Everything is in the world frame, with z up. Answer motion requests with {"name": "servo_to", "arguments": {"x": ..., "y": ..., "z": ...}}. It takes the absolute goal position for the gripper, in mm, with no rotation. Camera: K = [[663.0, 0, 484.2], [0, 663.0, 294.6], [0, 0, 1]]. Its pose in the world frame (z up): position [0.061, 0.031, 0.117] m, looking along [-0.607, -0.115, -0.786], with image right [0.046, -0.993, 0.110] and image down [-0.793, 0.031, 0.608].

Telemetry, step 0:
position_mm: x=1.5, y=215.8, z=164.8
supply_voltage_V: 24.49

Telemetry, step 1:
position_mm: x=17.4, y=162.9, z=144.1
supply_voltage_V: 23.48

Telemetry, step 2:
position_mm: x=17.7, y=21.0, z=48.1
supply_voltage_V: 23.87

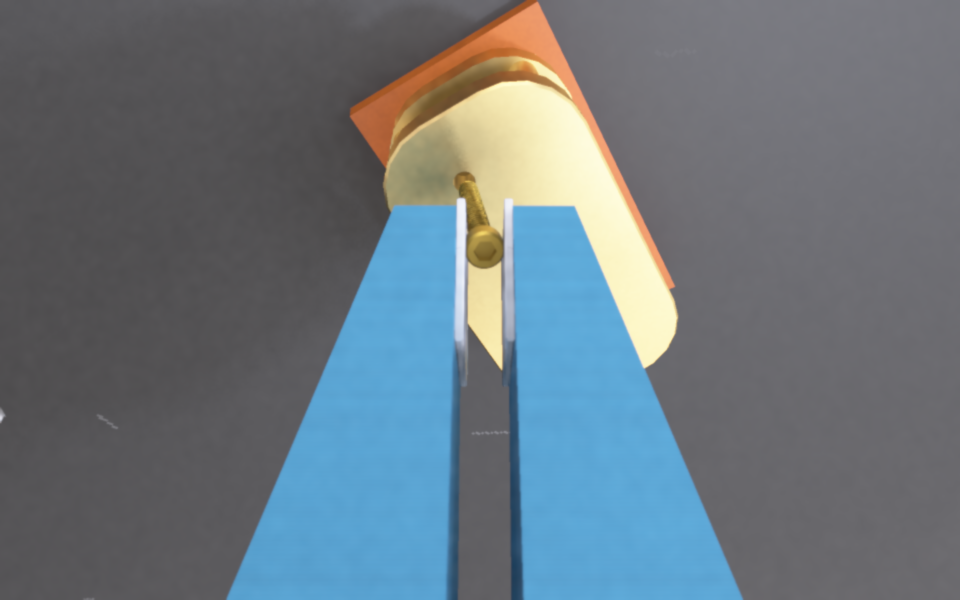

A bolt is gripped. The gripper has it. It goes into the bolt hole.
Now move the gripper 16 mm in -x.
{"name": "servo_to", "arguments": {"x": 1.7, "y": 21.0, "z": 48.1}}

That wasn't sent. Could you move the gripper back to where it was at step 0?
{"name": "servo_to", "arguments": {"x": 1.5, "y": 215.8, "z": 164.8}}

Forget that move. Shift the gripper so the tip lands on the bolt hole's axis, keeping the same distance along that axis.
{"name": "servo_to", "arguments": {"x": 17.5, "y": 21.4, "z": 48.1}}
